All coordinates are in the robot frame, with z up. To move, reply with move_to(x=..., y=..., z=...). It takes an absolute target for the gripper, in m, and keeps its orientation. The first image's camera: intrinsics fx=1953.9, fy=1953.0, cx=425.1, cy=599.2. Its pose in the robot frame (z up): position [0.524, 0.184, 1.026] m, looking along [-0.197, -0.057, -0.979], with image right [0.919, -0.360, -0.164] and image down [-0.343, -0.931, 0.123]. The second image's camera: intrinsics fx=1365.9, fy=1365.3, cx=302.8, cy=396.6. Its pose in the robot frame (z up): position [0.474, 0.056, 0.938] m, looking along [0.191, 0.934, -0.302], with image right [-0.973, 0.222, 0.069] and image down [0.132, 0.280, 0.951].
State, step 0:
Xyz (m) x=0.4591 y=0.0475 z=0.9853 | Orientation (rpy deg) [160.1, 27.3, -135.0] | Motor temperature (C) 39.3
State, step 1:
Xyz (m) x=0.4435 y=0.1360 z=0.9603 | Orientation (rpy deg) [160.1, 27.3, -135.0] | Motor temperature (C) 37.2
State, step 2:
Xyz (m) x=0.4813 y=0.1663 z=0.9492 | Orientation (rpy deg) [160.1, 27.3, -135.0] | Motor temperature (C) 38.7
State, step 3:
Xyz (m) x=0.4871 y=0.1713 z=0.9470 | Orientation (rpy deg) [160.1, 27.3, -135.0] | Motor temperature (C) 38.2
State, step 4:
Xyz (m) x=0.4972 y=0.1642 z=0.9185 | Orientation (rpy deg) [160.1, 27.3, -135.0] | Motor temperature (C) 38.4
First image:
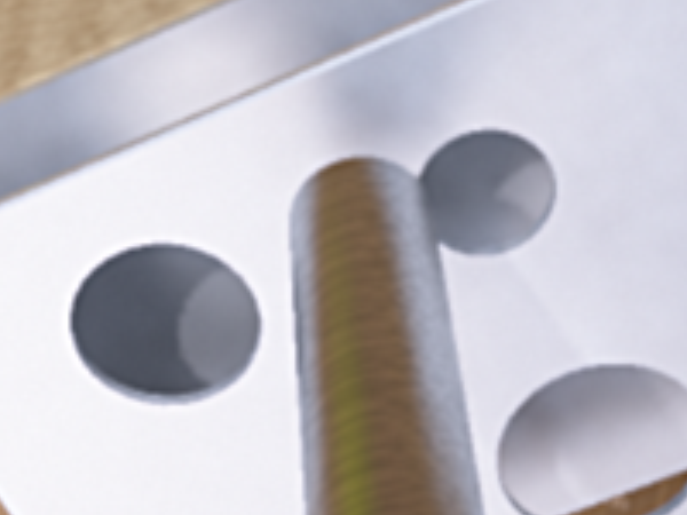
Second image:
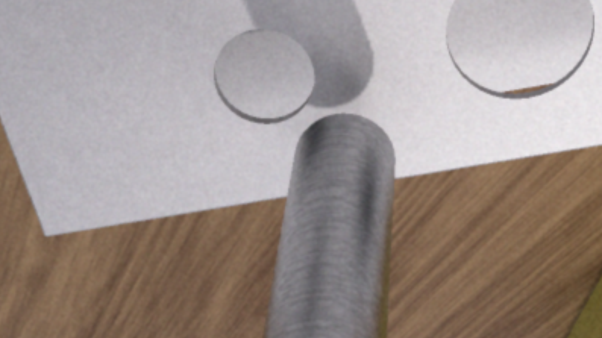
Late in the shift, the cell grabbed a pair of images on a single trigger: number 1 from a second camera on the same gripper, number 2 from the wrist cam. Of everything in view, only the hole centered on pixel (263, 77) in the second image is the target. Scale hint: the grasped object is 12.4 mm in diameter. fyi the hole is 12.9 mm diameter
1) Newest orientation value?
[160.1, 27.3, -135.0]
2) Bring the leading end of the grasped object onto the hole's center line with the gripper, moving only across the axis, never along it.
move_to(x=0.5066, y=0.1578, z=0.9138)
